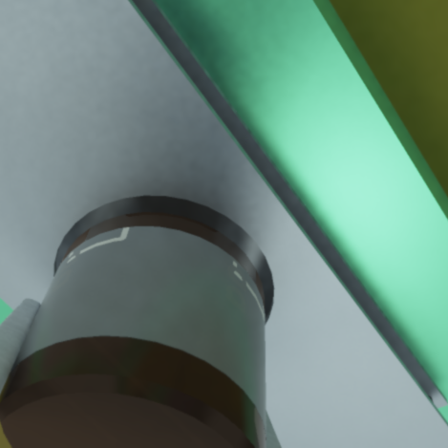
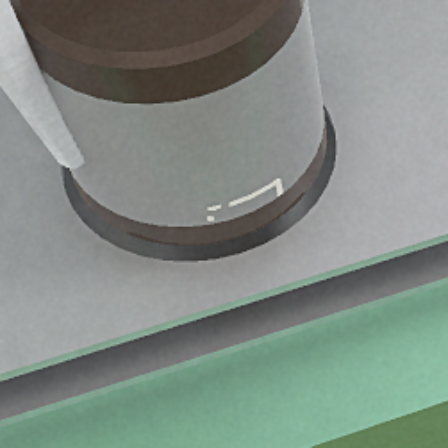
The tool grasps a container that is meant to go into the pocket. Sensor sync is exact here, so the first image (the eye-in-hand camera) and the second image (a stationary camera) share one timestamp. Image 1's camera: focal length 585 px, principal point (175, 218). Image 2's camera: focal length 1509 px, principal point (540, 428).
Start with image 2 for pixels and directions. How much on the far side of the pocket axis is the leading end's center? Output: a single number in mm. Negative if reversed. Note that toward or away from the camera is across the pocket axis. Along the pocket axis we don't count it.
-1

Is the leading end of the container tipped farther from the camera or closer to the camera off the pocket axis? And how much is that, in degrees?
0°
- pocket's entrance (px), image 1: (161, 291)
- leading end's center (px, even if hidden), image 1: (160, 295)
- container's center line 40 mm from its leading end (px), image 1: (132, 422)
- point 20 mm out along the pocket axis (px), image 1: (150, 346)
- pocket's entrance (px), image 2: (200, 152)
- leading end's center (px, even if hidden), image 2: (201, 150)
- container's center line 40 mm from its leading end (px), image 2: (164, 9)
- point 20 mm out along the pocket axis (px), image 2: (182, 86)
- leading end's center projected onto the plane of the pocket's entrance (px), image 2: (201, 154)
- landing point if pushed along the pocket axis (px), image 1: (160, 292)
